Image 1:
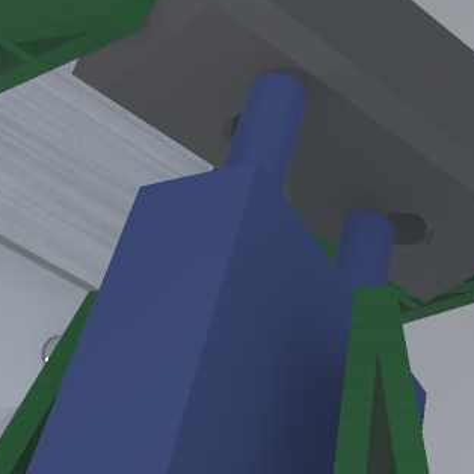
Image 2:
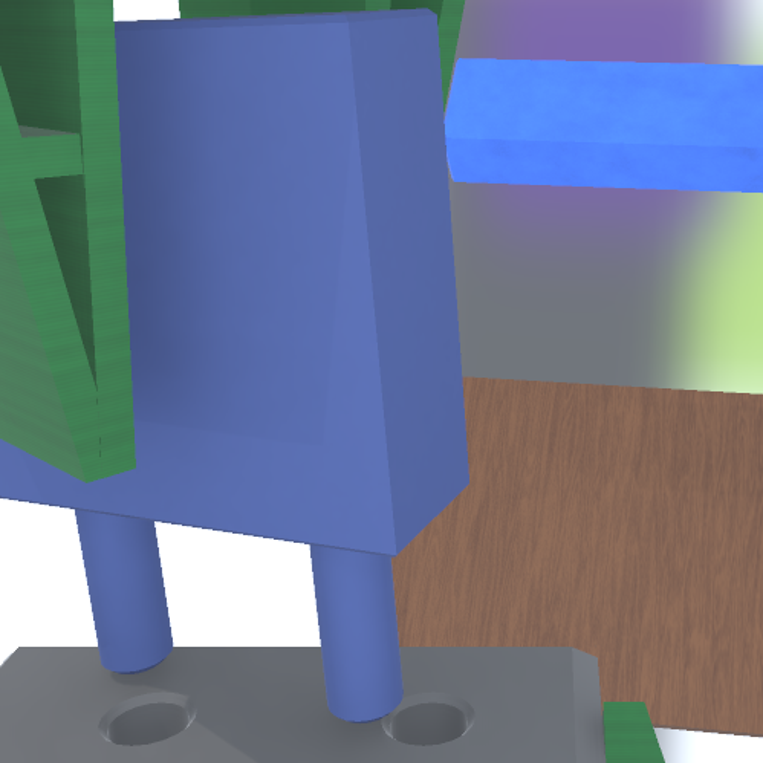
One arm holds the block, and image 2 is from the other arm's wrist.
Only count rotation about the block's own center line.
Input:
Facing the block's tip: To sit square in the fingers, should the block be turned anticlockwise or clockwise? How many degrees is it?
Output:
Anticlockwise, 19 degrees
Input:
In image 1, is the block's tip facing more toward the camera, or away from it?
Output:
Away
